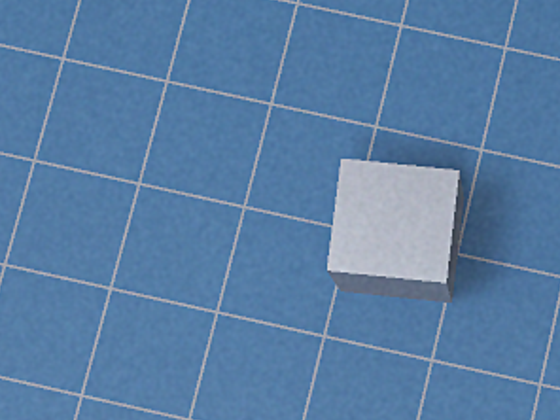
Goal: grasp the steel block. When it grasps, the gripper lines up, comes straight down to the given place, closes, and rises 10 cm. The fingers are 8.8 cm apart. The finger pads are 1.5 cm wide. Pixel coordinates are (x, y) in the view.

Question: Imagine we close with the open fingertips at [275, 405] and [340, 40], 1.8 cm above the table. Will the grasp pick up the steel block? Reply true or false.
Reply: false
